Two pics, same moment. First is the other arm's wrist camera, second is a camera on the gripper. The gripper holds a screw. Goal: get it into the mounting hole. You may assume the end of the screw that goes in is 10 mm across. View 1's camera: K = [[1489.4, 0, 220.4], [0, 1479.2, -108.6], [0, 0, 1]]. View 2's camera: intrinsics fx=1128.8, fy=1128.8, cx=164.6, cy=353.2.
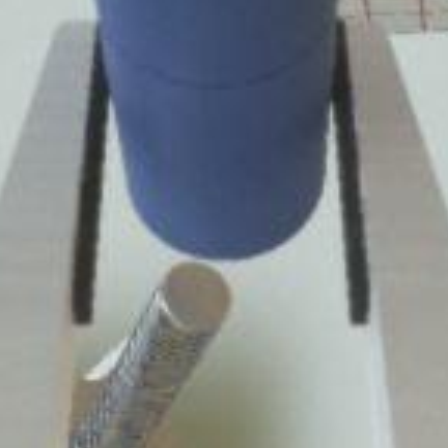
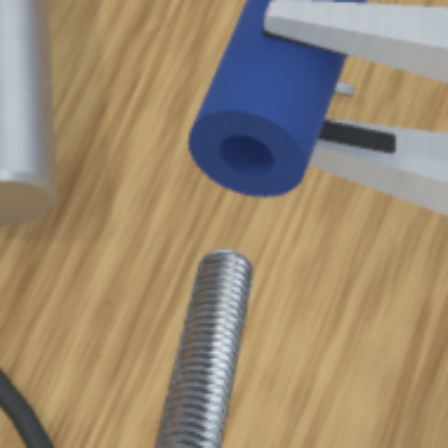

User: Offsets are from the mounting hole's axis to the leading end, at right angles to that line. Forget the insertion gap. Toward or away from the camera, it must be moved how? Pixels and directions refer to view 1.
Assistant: Away from the camera
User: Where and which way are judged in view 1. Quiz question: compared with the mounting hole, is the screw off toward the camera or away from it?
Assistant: Toward it
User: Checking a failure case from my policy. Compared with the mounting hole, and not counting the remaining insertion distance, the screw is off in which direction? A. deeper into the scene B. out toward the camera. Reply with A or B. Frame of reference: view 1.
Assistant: B
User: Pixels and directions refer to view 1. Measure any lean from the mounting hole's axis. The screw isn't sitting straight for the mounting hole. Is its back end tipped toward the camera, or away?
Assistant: Toward
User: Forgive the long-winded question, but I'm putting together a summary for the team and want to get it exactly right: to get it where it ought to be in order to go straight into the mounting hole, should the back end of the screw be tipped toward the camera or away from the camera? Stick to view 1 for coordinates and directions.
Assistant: Away
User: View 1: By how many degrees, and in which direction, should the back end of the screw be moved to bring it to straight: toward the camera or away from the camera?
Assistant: 4°, away from the camera
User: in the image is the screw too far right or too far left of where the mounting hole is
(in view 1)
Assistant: too far left
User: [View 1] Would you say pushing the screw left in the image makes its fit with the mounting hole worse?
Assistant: Yes
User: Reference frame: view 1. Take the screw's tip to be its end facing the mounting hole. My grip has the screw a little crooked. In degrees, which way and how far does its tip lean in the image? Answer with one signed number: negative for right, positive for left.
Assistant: -17°
